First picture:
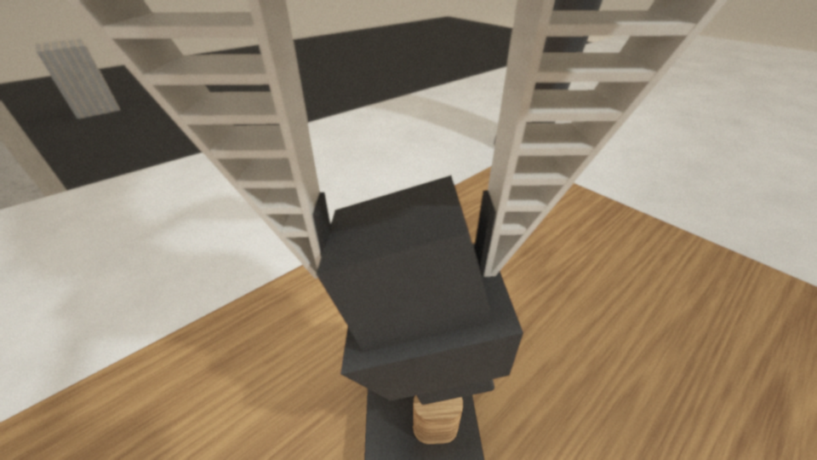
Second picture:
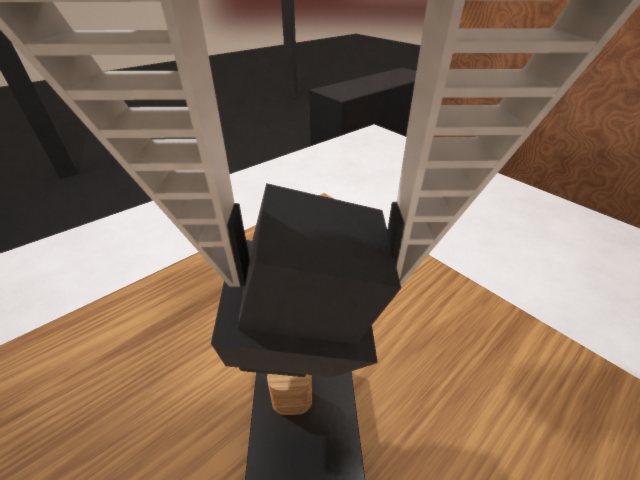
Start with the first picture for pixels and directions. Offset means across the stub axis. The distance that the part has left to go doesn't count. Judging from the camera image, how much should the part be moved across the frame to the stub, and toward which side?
5.0 mm toward the left
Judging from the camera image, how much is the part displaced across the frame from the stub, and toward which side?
5.0 mm toward the right
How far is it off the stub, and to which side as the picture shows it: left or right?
5.0 mm to the right
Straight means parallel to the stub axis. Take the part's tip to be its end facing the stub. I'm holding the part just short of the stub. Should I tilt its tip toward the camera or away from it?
Away from the camera.
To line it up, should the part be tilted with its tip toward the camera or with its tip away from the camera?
Tilt it 2° with its tip away from the camera.
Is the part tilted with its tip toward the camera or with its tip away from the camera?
It's tilted 2° with its tip toward the camera.
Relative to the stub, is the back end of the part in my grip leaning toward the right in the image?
No
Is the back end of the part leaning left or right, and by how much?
Left, 18°
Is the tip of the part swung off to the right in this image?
Yes.
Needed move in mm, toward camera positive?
2.1 mm
